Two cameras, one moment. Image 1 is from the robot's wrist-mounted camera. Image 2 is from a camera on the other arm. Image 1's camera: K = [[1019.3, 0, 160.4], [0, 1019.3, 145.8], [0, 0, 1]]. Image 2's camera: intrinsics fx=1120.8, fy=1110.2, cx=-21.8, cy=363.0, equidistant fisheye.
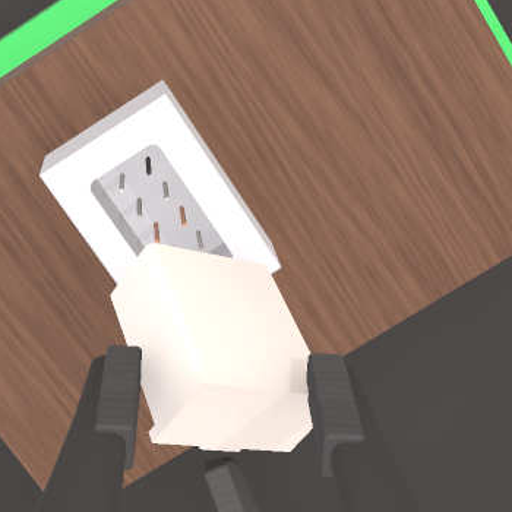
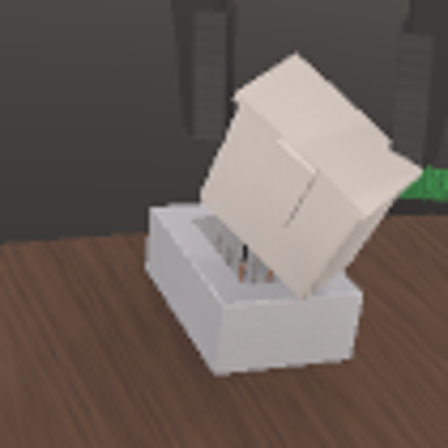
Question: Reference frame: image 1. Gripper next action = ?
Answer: Tilt the held plug's tail end 12 degrees left and 30 degrees closer to the camera, pivoting on its leading end. Turn it 30 degrees clockwise, as seen from its tail end. Move the held plug 0.37 cm left and 0.85 cm closer to the camera. Then slide it straight in.

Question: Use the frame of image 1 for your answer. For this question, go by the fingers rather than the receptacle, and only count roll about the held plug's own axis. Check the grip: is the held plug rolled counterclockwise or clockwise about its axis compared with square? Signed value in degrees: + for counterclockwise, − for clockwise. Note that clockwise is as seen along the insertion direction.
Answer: -31

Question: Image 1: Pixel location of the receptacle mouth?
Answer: (162, 223)

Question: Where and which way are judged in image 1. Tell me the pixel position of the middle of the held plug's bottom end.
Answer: (190, 280)

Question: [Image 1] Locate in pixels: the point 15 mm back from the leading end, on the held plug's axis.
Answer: (218, 346)

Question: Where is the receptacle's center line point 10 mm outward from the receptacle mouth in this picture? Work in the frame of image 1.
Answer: (164, 241)

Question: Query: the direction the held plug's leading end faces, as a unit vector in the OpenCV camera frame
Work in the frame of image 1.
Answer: [-0.30, -0.65, 0.70]

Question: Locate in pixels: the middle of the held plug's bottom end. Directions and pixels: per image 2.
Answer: (275, 228)

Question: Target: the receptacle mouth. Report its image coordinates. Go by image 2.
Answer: (252, 246)

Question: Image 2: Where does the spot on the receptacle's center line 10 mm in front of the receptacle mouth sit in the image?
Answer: (258, 199)

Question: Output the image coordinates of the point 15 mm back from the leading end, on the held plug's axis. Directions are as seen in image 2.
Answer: (302, 182)

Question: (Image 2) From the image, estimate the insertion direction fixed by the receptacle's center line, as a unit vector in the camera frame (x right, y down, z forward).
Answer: [0.00, 0.83, 0.55]

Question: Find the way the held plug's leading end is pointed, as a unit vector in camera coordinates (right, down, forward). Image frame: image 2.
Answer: [-0.07, 0.42, 0.91]

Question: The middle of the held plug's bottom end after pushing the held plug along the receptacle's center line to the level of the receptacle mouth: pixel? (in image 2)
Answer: (269, 269)

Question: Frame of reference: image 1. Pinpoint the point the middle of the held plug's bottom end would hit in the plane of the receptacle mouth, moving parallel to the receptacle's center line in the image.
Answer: (187, 263)

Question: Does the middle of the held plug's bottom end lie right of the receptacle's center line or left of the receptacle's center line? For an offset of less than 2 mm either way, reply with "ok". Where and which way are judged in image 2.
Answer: Right

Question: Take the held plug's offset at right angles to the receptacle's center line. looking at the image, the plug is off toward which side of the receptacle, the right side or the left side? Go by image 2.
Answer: the right side

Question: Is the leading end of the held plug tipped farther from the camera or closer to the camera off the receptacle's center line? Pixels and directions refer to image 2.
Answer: Farther

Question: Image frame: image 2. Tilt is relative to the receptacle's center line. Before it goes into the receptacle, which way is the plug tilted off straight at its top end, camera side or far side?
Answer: Camera side
